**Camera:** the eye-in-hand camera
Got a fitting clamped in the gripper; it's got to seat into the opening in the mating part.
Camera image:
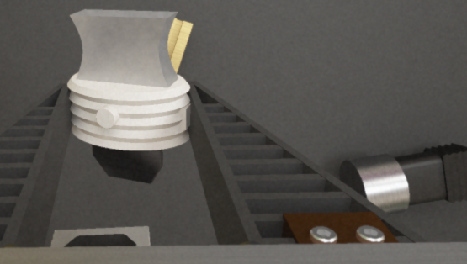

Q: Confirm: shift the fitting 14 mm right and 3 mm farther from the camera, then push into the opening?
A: Not yet. That move goes the wrong way. Swing the fitting's tail end 4° farther from the camera, pivoting on its leading end. Turn it 25° counterclockwise, as seen from its tail end. Move the fitting 14 mm left and 3 mm farther from the camera. Then push it straight in.
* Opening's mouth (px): (100, 241)
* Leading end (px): (131, 176)
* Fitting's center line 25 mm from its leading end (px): (128, 114)
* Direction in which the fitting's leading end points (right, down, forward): [0.06, 0.94, 0.35]
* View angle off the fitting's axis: 61°
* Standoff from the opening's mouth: 28 mm
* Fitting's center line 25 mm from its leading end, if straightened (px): (128, 112)
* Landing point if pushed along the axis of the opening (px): (135, 242)
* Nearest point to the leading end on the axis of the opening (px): (95, 175)
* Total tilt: 4°
